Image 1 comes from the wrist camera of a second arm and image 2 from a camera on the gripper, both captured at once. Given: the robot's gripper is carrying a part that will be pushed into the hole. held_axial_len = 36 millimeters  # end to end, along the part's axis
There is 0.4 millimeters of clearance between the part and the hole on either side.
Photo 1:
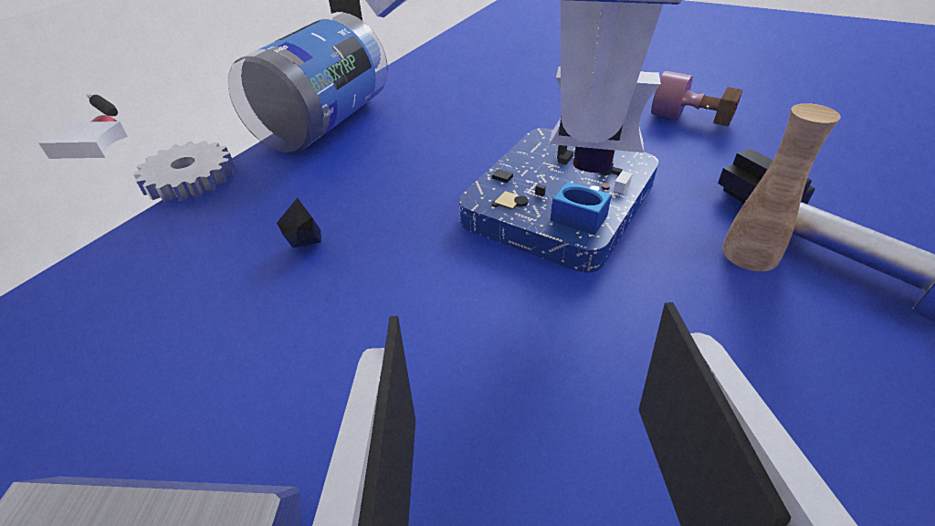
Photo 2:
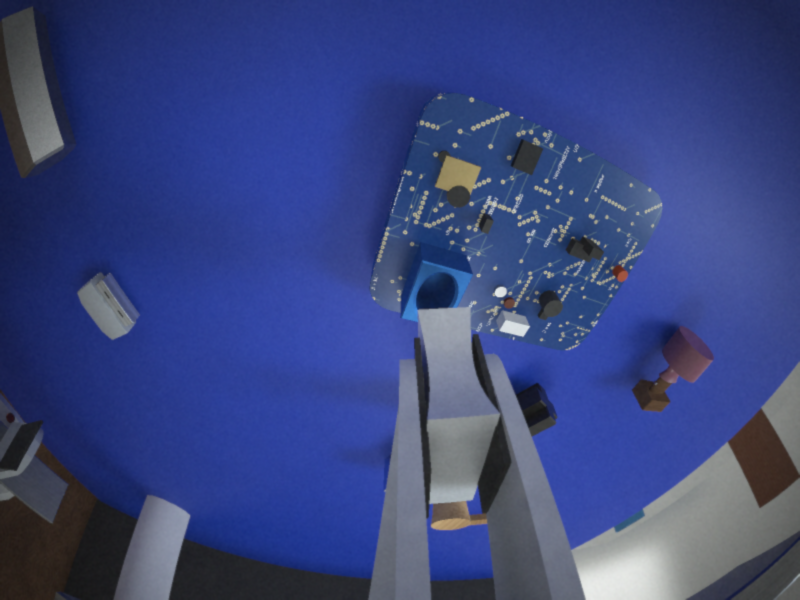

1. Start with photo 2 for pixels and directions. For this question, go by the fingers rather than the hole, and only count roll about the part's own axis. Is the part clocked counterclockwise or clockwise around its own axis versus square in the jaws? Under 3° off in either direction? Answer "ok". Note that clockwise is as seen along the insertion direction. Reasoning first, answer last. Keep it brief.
Across its tip, its midline runs from (419, 338) to (455, 336)
Square in the fingers, that would run from (419, 338) to (455, 336)
So it's rolled about 0°
Answer: ok
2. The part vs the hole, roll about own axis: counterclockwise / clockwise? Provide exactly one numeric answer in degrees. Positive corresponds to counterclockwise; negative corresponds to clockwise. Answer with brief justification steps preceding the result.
Across its tip, its midline runs from (419, 338) to (455, 336)
Matched to the hole, that would run from (420, 333) to (453, 340)
So it's rolled about 19° counterclockwise
Answer: 19
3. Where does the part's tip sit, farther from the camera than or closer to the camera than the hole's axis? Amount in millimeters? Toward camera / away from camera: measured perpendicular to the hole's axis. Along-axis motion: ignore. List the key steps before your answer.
Photo 2: tip at (437, 337), hole at (435, 297)
Photo 1: tip at (591, 166), hole at (582, 195)
Let g be the gap along the axis, d the offset away from photo 2's camera, and s the offset to the right in photo 2
s ≈ -0.9 mm
In photo 2 it looks 9.7 mm out along the axis: 0.57 g + 0.82 d + 0.01 s = 9.7
In photo 1 it looks 11.6 mm out along the axis: 0.83 g + 0.08 d + 0.56 s = 11.6
Solving: g = 14.4 mm, d = 1.8 mm
Answer: 1.8 mm farther
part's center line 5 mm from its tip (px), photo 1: (593, 155)
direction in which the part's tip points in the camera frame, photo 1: [0.02, 0.76, 0.65]
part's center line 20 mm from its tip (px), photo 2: (446, 402)
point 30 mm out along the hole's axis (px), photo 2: (445, 379)
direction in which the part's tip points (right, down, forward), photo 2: [-0.02, -0.58, 0.81]
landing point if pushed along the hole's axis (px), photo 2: (433, 303)
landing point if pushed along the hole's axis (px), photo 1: (586, 197)
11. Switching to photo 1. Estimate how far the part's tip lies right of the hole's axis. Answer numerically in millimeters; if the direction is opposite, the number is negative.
1.9
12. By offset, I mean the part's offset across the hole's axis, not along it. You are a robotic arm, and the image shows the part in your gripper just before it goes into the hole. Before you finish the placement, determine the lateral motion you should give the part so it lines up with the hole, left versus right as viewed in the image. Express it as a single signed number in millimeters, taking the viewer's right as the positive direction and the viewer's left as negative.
-1.9 mm
